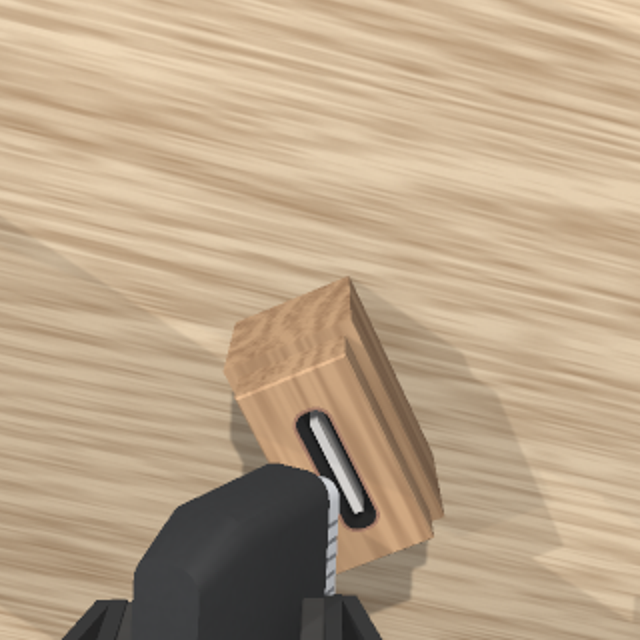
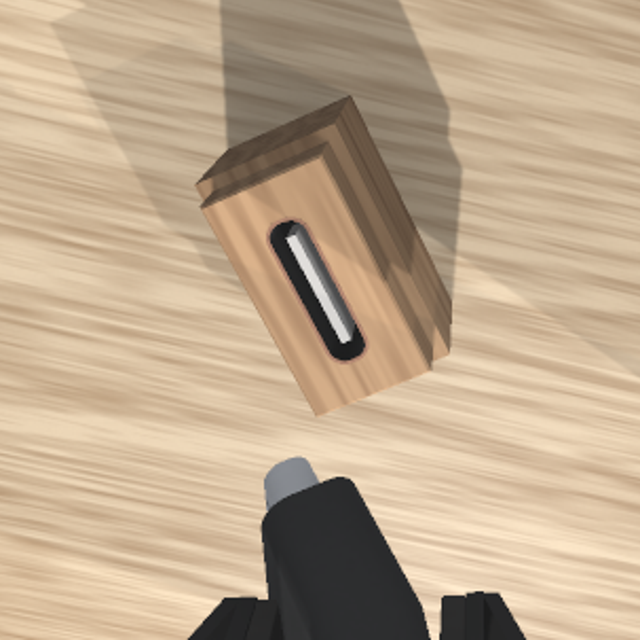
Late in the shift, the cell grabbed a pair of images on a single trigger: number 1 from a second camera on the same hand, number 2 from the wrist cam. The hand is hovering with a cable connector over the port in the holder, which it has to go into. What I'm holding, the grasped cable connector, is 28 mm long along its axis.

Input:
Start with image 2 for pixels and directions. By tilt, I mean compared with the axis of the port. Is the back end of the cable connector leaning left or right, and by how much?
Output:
Right, 34°
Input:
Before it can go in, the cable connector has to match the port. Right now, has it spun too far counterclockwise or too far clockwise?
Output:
clockwise
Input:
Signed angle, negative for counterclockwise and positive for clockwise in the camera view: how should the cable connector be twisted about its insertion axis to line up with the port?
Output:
-23°
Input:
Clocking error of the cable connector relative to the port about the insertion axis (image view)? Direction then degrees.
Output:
CW 23 deg
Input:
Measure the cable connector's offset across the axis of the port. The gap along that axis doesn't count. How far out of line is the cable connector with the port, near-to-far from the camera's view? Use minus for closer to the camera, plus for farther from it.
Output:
+10 mm
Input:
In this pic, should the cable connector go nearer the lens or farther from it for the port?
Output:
Nearer
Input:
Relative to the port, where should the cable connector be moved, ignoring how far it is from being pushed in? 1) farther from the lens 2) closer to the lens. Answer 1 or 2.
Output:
2
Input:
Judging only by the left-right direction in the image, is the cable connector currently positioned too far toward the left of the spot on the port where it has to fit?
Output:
No
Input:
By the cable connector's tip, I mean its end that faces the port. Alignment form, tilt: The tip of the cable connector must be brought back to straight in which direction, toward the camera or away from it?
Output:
The tip must be brought back 5° away from the camera.
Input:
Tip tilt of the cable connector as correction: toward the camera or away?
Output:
As correction, the tip should be tilted 5° away from the camera.
